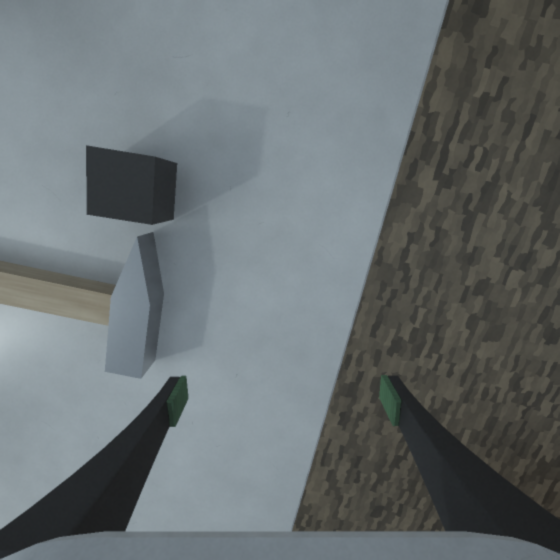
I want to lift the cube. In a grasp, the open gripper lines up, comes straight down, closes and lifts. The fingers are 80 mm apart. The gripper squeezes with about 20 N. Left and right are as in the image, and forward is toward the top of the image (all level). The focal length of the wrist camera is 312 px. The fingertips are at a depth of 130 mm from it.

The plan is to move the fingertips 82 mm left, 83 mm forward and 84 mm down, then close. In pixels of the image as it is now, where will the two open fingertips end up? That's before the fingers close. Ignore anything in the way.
(83, 185) and (214, 184)

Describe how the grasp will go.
It's held firmly, and lifts cleanly.

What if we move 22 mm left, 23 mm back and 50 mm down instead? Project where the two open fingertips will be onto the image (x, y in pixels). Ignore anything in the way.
(178, 371) and (313, 370)

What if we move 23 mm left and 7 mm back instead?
(135, 401) and (324, 400)
